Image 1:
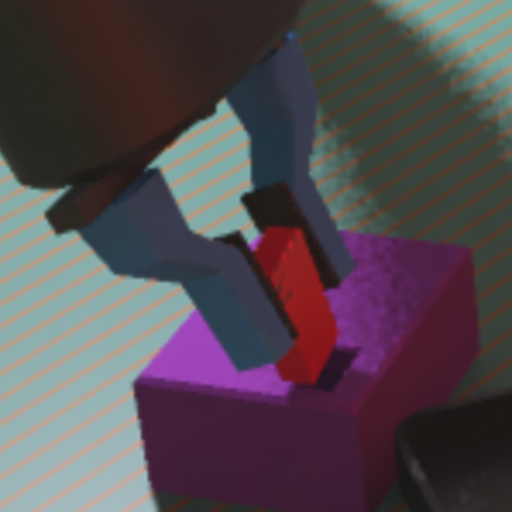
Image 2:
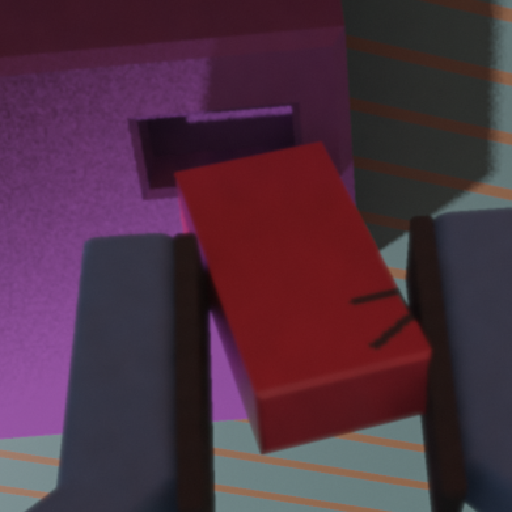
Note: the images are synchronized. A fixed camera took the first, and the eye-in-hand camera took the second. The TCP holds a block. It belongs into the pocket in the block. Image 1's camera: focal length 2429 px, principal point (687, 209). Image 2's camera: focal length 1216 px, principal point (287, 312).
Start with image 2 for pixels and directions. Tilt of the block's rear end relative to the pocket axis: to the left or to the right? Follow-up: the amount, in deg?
14 degrees right
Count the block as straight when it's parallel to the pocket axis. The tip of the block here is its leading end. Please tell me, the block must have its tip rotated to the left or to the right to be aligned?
To the right.
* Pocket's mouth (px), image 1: (326, 367)
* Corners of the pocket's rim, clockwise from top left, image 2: (136, 123), (291, 109), (298, 180), (149, 193)
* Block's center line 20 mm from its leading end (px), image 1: (287, 298)
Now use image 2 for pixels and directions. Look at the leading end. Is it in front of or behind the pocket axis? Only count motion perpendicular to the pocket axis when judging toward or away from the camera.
Behind
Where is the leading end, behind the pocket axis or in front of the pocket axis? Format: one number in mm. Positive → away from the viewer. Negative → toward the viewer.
+1.6
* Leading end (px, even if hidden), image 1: (311, 358)
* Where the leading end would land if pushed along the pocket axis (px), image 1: (313, 373)
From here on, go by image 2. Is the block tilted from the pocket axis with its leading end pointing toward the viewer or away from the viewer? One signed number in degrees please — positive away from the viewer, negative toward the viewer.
-3
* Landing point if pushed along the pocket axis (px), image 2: (250, 164)
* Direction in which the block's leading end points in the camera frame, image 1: [0.17, 0.73, 0.66]
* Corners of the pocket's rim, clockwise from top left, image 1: (323, 344), (359, 349), (330, 389), (293, 384)
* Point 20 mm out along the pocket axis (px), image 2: (216, 256)
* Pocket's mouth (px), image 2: (218, 152)
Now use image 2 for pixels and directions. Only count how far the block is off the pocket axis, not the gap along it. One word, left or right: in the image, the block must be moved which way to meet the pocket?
left
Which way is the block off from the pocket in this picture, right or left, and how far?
Right, 3.6 mm
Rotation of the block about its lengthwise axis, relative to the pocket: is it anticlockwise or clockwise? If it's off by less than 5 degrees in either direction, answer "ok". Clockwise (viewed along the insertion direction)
ok
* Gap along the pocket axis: 4.3 mm
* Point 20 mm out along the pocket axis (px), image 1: (318, 295)
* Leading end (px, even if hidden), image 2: (250, 185)
